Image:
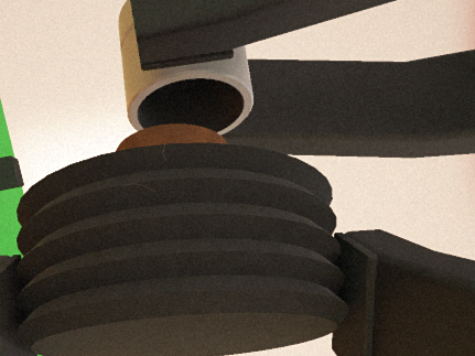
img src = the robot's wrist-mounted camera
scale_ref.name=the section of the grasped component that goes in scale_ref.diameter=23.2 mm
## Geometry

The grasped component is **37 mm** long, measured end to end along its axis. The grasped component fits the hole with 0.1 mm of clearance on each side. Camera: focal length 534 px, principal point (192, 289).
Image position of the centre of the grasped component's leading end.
(172, 154)

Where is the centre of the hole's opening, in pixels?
(190, 112)

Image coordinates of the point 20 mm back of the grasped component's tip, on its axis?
(179, 251)

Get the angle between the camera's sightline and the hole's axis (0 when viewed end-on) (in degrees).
58

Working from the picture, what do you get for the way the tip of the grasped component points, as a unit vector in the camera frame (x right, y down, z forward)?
[-0.07, -0.97, 0.23]

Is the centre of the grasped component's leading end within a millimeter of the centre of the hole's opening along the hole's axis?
No

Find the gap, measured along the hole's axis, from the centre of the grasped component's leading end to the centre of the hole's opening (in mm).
13.8

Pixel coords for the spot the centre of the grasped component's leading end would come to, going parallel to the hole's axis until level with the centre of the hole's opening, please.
(164, 92)

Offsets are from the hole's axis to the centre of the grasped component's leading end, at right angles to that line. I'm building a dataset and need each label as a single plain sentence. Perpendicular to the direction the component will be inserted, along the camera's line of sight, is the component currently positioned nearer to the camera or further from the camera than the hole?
It is positioned nearer to the camera.

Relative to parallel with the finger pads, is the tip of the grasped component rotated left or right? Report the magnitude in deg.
0°
